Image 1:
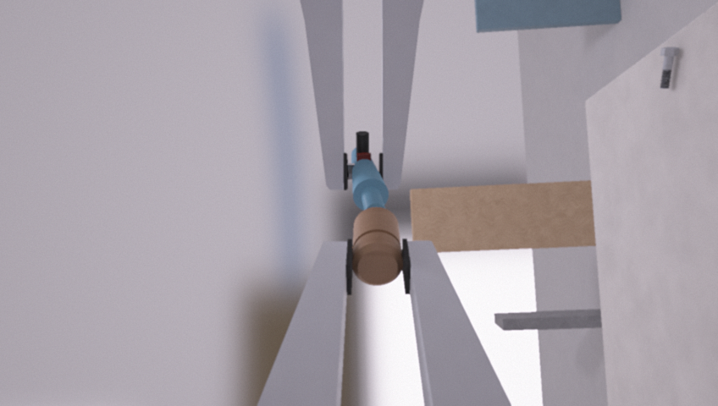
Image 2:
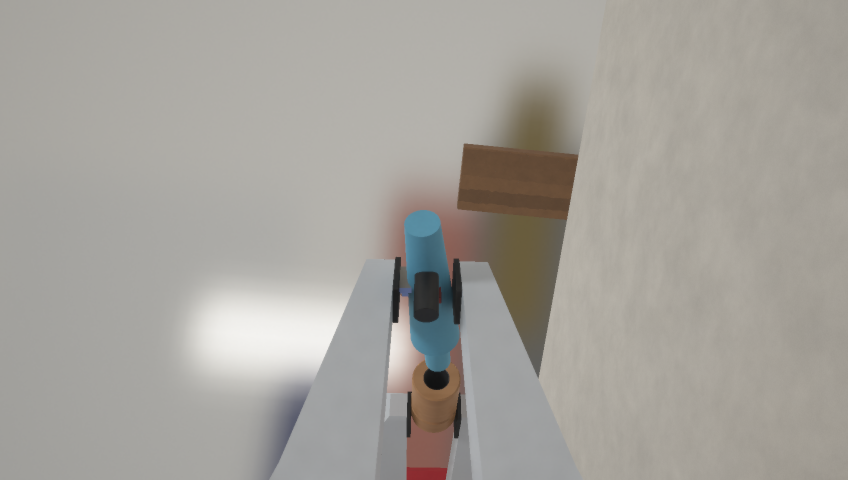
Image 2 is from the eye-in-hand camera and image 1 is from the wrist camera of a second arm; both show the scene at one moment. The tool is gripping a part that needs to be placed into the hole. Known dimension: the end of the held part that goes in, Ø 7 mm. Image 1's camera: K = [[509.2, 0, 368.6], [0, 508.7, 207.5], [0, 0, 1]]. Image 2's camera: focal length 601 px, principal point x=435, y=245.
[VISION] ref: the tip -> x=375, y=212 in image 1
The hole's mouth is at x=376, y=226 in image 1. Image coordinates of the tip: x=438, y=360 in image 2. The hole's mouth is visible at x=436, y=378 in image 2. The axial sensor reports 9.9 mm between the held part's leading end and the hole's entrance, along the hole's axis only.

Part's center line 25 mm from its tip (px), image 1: x=367, y=183
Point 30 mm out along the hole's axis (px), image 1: x=374, y=188
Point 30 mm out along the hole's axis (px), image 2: x=441, y=321
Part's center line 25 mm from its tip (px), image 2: x=432, y=310
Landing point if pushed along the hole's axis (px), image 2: x=436, y=378
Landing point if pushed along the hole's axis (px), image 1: x=376, y=226
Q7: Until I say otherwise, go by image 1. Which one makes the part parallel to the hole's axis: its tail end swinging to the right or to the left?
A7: Right
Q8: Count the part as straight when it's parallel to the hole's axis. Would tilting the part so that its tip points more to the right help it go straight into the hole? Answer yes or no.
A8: no
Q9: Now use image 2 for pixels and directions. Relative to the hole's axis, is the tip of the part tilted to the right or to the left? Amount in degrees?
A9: 5.9° right
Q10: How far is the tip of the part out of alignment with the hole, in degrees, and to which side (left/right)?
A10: 5.9 degrees, right
